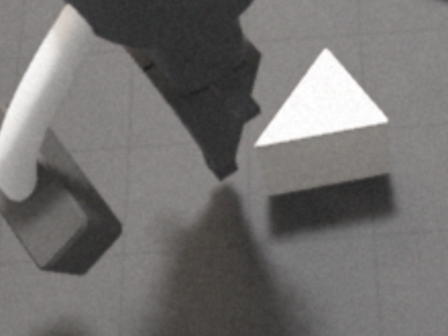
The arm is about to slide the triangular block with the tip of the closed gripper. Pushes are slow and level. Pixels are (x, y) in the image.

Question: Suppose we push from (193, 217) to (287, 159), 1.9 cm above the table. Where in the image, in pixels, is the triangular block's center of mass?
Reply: (326, 131)

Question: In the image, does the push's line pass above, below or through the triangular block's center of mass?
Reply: Through it

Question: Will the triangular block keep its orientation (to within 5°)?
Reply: Yes
